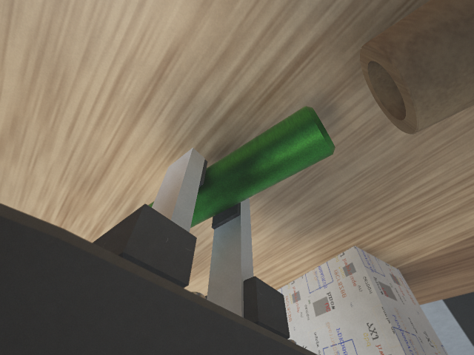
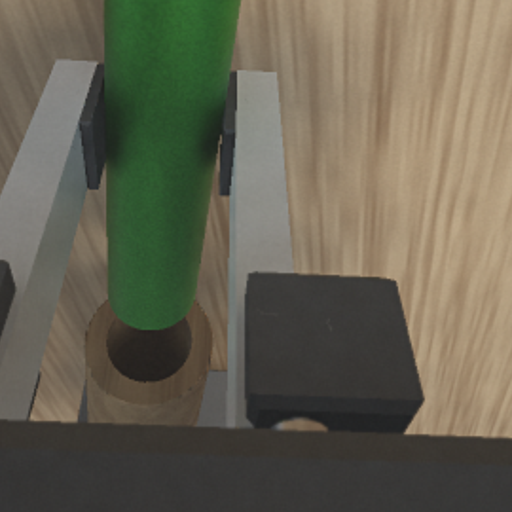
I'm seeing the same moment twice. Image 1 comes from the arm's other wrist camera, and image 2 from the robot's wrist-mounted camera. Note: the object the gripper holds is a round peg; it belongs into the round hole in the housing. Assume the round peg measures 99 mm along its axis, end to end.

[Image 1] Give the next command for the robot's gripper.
It's lined up and straight, so slide it straight in.
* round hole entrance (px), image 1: (385, 91)
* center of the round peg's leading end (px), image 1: (323, 127)
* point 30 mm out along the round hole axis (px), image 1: (303, 137)
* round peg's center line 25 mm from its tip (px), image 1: (266, 160)
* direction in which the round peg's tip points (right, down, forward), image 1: [0.80, -0.46, -0.38]
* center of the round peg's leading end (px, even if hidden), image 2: (152, 292)
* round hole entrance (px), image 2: (149, 339)
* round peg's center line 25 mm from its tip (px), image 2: (156, 228)
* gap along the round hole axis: 22.1 mm
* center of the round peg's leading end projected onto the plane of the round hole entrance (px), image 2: (148, 338)
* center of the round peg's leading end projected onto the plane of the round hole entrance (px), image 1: (385, 92)
